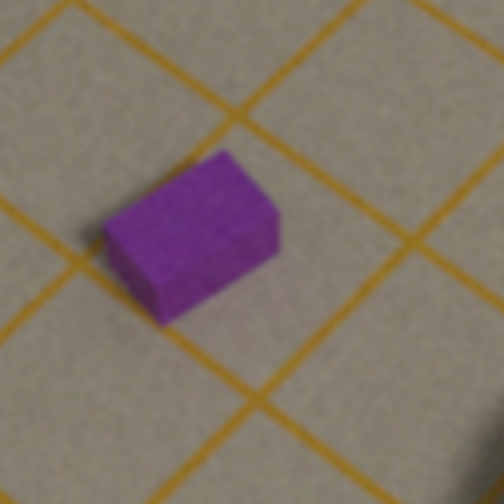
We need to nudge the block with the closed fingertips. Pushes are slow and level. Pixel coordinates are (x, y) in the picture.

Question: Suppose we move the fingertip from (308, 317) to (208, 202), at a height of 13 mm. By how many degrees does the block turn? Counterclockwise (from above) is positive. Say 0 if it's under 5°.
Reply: 52
